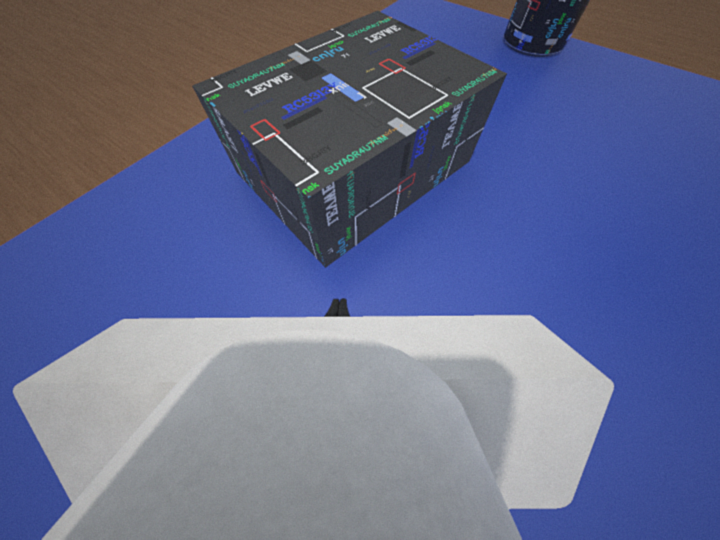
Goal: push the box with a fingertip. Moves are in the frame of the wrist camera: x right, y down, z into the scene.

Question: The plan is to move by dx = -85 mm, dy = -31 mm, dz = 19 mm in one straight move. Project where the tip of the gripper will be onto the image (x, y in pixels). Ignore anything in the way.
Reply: (194, 247)

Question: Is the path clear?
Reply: Yes.
